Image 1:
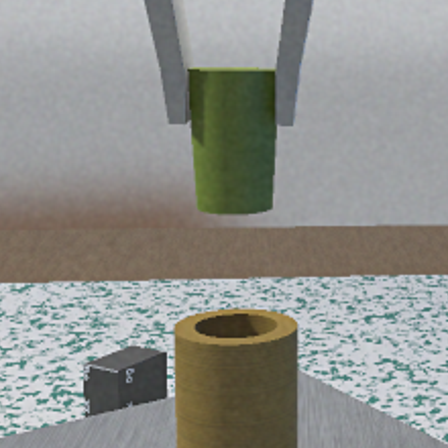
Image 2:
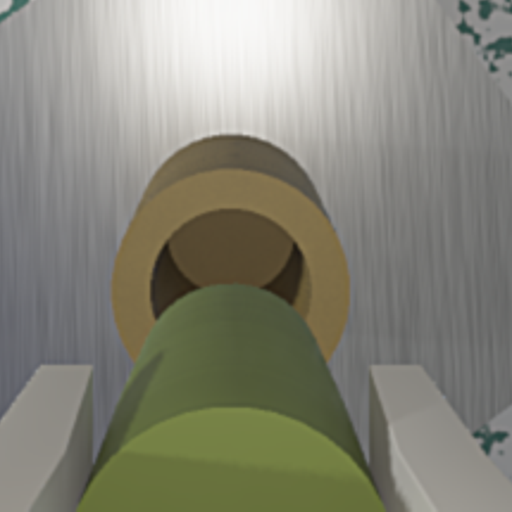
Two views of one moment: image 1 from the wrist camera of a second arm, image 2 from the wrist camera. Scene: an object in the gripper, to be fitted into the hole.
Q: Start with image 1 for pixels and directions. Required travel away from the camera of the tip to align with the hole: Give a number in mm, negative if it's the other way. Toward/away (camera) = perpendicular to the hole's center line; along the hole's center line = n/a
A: 0.0
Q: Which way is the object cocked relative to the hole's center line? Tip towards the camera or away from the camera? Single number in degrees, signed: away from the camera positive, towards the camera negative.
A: 0
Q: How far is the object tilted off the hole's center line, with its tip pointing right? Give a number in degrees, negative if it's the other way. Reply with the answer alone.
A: 0
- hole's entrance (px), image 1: [236, 325]
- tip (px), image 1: [235, 208]
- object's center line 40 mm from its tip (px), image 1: [233, 81]
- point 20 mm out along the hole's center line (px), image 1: [235, 265]
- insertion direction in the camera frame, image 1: [-0.02, 0.99, 0.17]
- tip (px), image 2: [230, 378]
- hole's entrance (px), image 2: [230, 290]
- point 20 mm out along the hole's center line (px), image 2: [230, 329]
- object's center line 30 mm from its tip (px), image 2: [230, 496]
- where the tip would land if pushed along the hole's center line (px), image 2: [230, 290]
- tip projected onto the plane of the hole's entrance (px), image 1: [236, 325]
